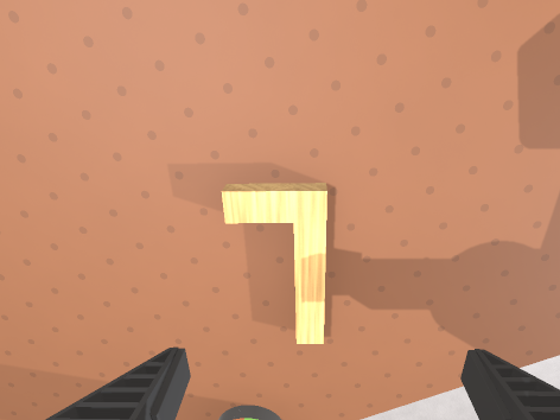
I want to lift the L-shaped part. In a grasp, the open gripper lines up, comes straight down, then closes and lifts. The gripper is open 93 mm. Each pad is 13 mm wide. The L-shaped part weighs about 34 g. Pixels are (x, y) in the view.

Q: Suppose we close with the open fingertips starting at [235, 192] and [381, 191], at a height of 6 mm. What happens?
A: A finger hits the L-shaped part on the way in.
